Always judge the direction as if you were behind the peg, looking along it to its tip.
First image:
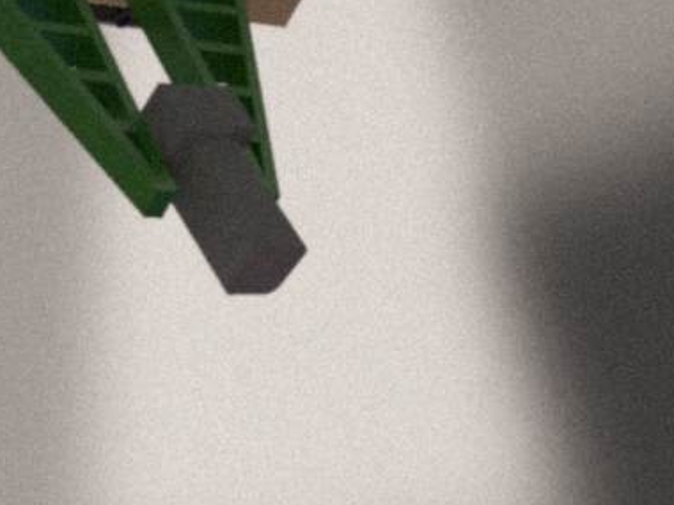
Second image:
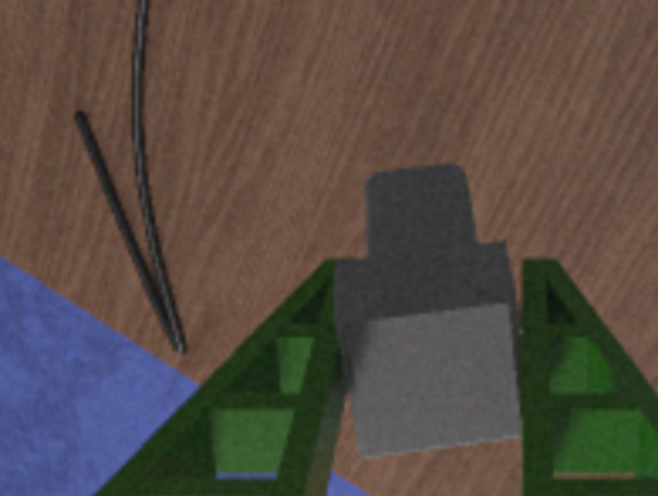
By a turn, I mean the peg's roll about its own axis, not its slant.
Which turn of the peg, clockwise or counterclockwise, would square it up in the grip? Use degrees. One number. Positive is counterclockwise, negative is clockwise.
-5
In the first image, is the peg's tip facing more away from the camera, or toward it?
toward
